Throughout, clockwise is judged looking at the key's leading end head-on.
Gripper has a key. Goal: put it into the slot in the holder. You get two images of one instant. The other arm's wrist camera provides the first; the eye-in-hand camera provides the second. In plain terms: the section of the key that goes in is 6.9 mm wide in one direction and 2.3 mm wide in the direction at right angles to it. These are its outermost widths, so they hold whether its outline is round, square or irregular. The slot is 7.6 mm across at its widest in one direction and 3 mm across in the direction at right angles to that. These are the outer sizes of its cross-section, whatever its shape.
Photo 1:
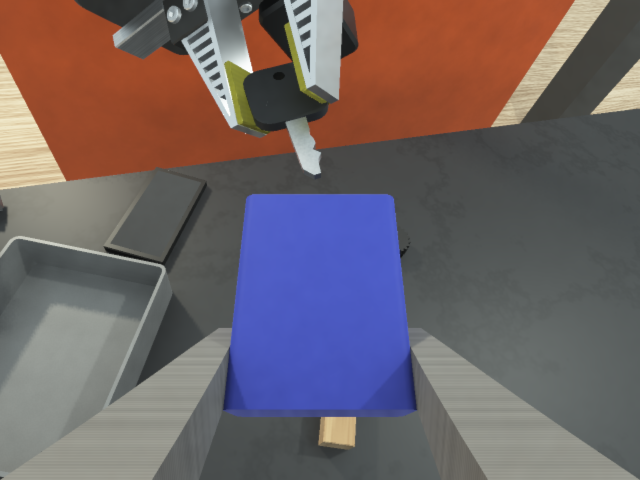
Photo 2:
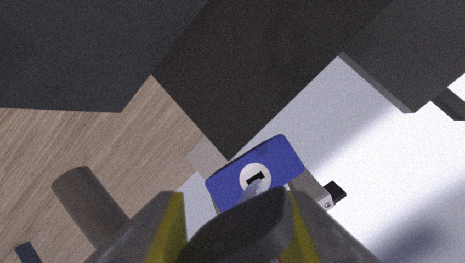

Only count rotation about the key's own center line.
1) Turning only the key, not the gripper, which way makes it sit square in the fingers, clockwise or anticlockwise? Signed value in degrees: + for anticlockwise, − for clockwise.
+31.4
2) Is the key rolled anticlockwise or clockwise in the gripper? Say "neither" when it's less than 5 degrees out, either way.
Clockwise
